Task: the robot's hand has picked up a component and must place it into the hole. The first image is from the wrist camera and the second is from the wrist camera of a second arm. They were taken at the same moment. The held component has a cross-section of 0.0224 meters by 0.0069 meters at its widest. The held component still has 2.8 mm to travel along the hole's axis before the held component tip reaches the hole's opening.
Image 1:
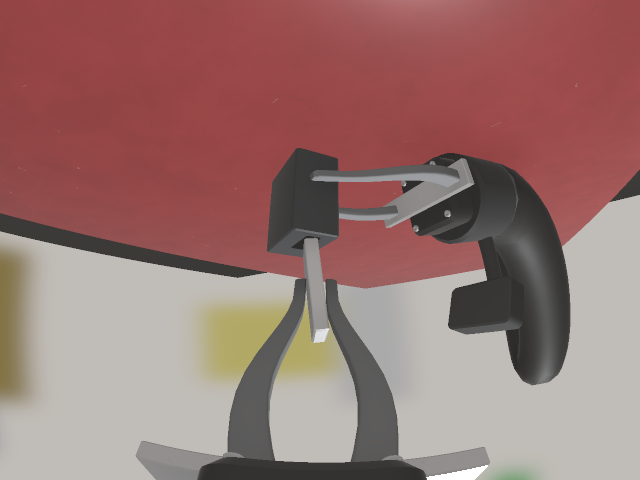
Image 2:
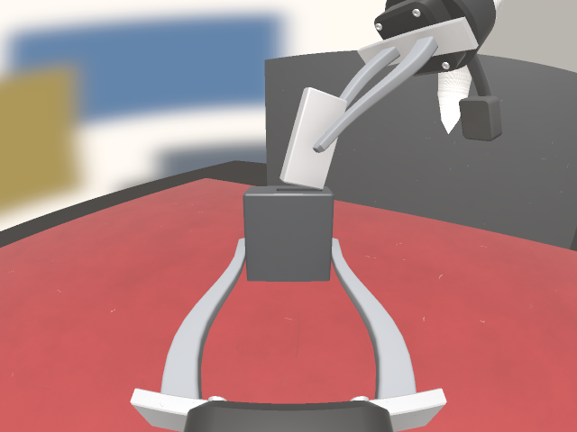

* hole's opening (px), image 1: (305, 243)
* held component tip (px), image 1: (309, 248)
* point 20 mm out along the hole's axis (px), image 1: (304, 280)
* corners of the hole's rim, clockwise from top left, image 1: (290, 247), (307, 235), (321, 237), (303, 249)
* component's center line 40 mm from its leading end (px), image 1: (318, 322)
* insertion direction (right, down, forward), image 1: [0.02, -0.95, 0.32]
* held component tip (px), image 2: (301, 185)
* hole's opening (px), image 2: (299, 189)
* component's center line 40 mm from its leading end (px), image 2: (322, 108)
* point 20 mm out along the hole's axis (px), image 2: (299, 150)
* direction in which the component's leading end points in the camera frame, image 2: [-0.26, 0.93, 0.27]
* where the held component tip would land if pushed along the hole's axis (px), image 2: (301, 190)
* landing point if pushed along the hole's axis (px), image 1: (310, 243)
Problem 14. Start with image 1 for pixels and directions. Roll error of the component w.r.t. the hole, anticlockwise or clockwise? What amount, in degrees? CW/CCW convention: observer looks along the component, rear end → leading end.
anticlockwise, 21°
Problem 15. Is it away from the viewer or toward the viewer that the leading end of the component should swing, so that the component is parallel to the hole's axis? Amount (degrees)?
toward, 13°
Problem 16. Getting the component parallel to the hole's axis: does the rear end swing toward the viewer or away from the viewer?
away
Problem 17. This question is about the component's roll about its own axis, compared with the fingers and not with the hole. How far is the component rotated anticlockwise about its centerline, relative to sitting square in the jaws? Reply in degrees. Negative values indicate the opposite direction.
-3
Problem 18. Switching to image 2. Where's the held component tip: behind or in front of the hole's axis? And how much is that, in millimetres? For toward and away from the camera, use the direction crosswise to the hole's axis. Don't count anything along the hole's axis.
in front, 2.3 mm
